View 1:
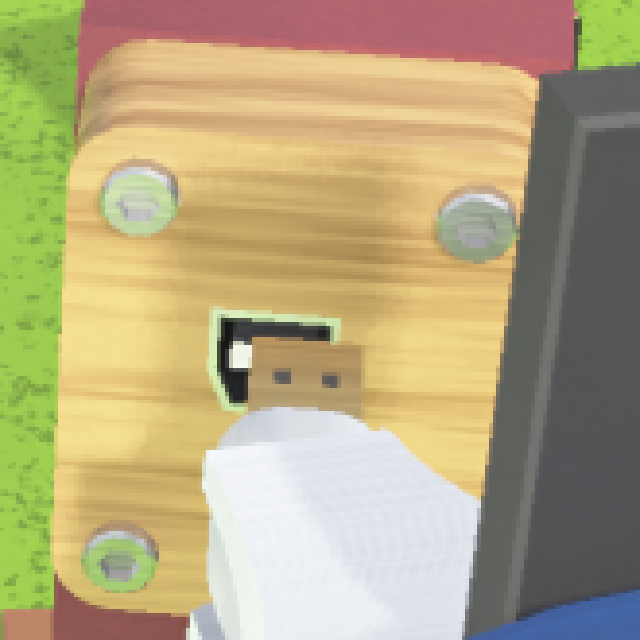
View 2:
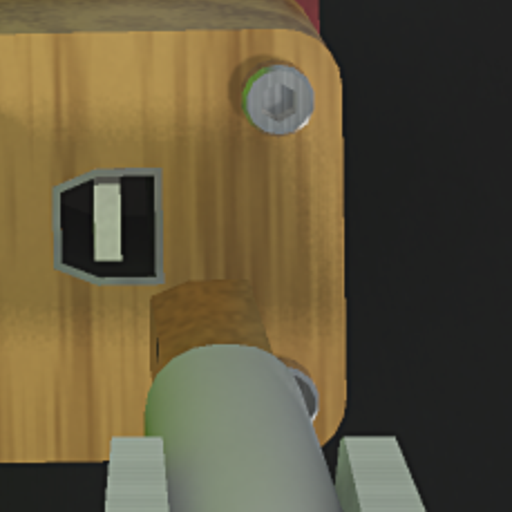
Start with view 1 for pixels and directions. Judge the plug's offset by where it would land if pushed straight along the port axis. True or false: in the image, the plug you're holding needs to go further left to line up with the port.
True
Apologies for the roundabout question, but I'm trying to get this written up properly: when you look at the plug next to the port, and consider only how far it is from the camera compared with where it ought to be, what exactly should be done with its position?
Move it farther from the camera
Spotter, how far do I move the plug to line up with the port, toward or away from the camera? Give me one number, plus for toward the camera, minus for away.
-6 mm
